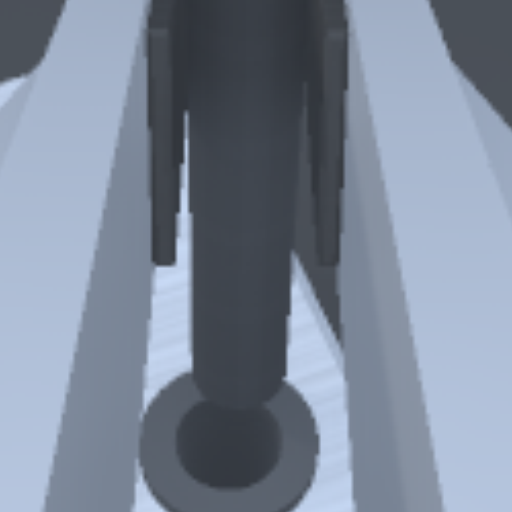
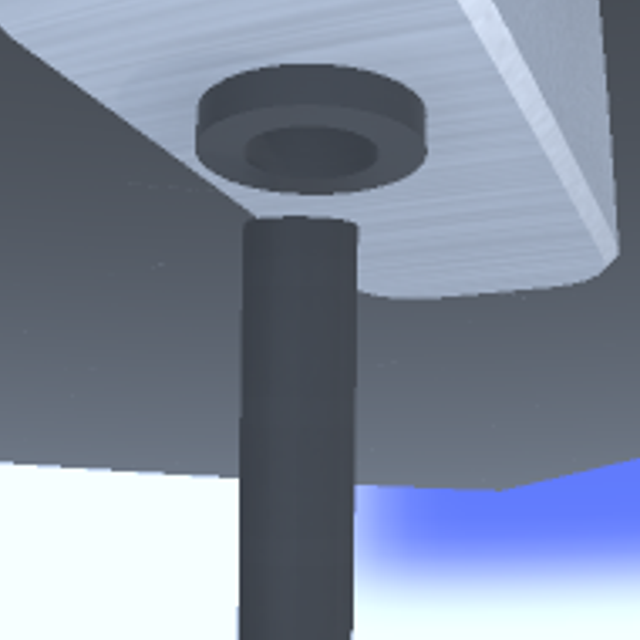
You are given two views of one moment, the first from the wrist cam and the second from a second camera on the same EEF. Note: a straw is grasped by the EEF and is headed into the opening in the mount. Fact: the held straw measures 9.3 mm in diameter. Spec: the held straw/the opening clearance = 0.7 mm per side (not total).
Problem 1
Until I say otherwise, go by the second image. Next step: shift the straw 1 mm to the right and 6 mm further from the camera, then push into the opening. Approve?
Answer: No. That move goes the wrong way. Swing the straw's back end 11° nearer to the camera, pivoting on its tip. Shift the straw 1 mm to the right and 6 mm nearer to the camera. Then push it straight in.
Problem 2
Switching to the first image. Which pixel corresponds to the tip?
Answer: (238, 371)
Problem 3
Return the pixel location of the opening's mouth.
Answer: (228, 441)
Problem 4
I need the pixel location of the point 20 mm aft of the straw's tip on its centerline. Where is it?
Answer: (242, 243)
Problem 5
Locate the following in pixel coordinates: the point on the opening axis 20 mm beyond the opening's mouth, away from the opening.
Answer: (229, 358)
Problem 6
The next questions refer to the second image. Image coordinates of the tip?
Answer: (300, 225)
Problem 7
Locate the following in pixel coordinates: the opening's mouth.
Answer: (310, 154)
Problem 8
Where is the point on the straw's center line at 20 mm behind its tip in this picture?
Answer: (297, 472)
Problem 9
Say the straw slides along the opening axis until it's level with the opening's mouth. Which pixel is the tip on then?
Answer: (301, 183)
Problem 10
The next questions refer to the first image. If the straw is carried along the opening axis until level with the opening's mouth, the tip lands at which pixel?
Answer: (238, 385)
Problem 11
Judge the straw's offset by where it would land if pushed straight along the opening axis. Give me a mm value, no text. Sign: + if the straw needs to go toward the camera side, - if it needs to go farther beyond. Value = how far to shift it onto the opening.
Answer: 6
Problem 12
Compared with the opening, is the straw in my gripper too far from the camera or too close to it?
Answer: It's too far from the camera.
